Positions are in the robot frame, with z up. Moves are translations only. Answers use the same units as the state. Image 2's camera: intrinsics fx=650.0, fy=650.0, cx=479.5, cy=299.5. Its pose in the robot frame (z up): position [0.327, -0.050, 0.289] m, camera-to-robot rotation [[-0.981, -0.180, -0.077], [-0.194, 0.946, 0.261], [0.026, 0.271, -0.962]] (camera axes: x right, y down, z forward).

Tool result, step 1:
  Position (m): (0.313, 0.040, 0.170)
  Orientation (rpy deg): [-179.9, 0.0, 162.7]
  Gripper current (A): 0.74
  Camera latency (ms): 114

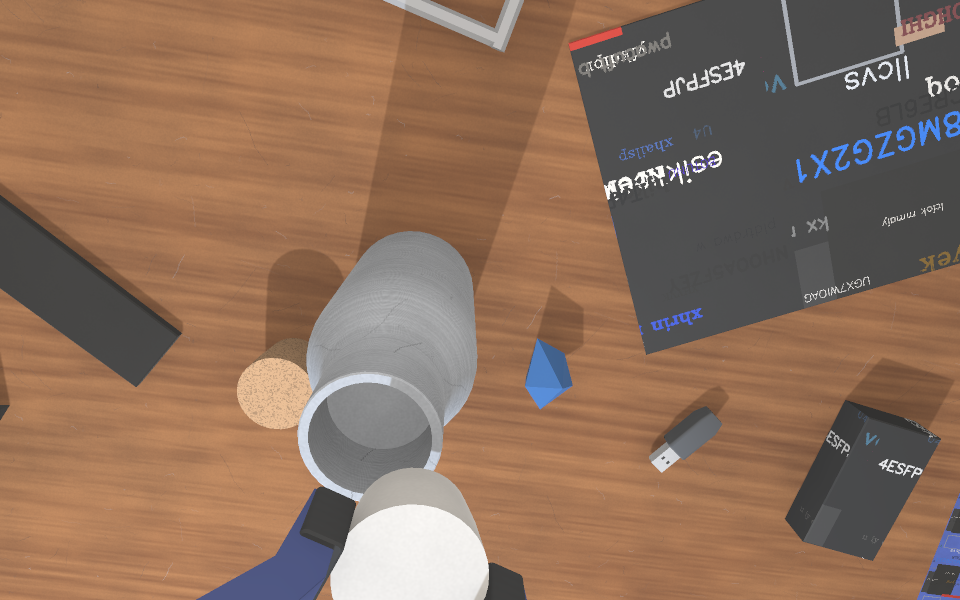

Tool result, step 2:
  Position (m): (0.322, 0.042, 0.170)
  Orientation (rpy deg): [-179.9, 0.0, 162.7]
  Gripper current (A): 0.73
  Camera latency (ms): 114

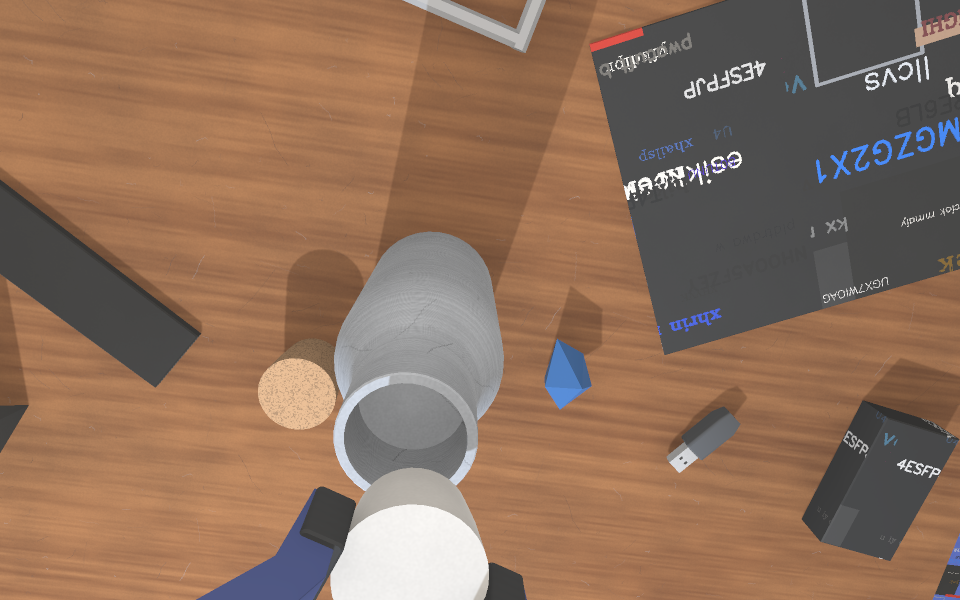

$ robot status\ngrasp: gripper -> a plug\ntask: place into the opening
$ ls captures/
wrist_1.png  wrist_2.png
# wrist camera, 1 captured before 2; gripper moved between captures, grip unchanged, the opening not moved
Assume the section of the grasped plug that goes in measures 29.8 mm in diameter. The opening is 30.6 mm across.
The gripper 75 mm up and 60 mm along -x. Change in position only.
(-0.060, 0.000, 0.075)
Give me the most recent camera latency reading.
114 ms
